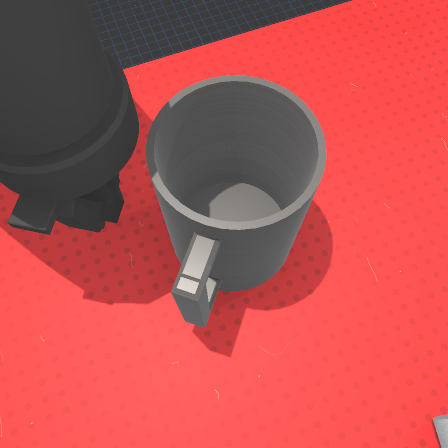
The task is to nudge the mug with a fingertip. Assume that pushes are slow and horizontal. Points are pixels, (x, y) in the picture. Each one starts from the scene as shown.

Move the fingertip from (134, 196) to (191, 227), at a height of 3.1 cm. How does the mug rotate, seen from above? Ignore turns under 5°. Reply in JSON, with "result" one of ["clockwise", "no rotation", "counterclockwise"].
{"result": "counterclockwise"}

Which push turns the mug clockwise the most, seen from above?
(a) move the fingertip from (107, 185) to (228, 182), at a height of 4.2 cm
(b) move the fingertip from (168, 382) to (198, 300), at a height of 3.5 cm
(a)
